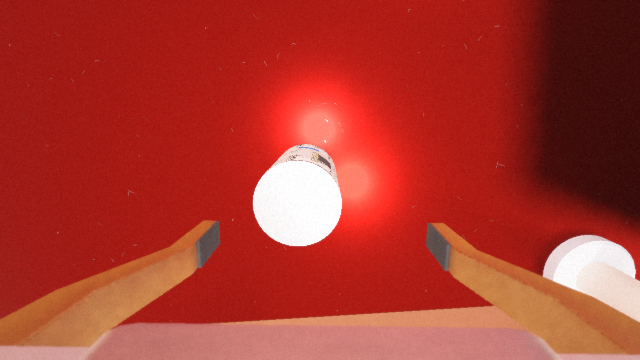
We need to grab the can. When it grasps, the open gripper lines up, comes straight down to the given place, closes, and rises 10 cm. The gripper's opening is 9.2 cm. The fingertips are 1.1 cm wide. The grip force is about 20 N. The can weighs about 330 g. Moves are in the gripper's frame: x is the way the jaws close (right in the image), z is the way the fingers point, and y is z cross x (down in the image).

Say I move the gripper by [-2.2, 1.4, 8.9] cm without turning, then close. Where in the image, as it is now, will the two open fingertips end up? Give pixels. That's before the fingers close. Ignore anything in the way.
[228, 204] and [356, 206]

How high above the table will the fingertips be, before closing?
13.0 cm

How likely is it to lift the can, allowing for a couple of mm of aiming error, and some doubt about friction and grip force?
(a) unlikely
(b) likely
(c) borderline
a
